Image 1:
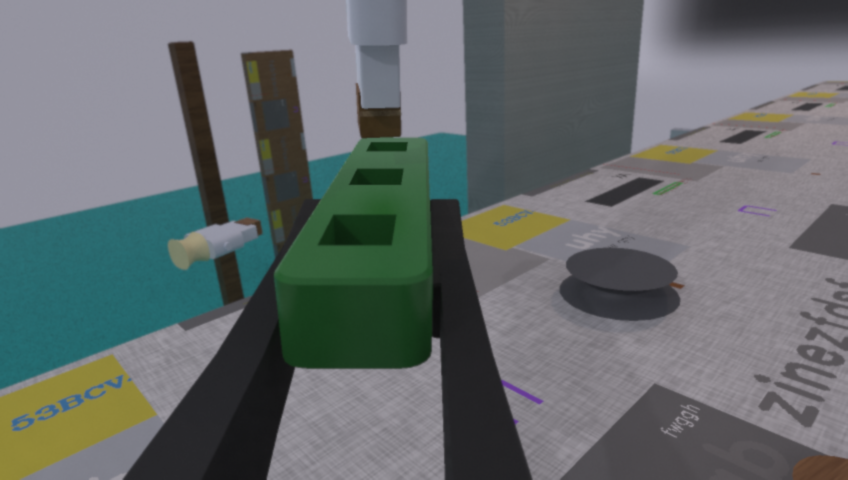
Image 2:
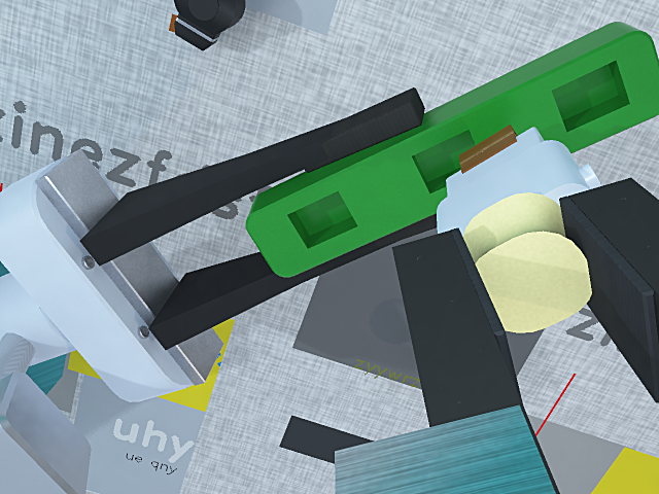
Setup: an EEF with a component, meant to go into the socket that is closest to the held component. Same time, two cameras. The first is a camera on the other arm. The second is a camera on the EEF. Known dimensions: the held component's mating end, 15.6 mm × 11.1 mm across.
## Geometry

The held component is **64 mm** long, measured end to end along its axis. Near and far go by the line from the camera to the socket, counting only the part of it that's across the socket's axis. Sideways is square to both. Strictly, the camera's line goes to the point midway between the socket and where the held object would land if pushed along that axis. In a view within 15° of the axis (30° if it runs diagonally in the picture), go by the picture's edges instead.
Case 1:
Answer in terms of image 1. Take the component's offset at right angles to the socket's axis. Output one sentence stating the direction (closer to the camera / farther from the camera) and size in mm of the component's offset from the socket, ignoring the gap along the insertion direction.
The component is 12.3 mm farther from the camera.
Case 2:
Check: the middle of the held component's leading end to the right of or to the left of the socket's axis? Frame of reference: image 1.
right
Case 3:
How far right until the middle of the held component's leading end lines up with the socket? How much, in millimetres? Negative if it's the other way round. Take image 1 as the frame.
-0.6
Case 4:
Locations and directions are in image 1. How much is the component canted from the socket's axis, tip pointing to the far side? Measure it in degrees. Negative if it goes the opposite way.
5
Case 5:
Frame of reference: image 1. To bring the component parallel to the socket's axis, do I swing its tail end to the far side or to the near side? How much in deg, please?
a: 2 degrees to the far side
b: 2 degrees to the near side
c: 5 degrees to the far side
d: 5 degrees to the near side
c
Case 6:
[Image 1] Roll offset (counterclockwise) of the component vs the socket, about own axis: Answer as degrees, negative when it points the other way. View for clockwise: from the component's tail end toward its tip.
9
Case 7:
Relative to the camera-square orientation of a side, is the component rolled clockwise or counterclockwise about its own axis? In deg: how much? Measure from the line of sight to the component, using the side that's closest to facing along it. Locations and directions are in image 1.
counterclockwise, 4 degrees
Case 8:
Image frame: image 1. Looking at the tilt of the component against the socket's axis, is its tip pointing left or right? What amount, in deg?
0 degrees
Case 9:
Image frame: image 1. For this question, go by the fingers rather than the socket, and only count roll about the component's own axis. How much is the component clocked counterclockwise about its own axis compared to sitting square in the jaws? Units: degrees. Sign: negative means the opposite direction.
19
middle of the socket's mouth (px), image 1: [377, 176]
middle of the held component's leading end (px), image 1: [378, 131]
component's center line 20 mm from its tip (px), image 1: [376, 57]
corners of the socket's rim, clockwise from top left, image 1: [357, 168], [403, 168], [401, 184], [348, 184]
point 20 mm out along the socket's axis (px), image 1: [375, 99]
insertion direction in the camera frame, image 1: [0.00, 0.93, 0.36]
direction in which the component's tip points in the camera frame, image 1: [0.00, 0.90, 0.43]
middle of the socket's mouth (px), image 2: [448, 162]
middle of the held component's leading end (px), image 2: [494, 154]
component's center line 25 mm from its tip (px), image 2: [505, 194]
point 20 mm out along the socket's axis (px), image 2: [457, 189]
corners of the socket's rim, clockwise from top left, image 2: [411, 156], [468, 129], [486, 168], [430, 193]
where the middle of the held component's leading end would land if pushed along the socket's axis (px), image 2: [488, 142]
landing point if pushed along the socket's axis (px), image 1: [379, 165]
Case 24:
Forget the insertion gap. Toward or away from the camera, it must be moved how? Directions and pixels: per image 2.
Away from the camera
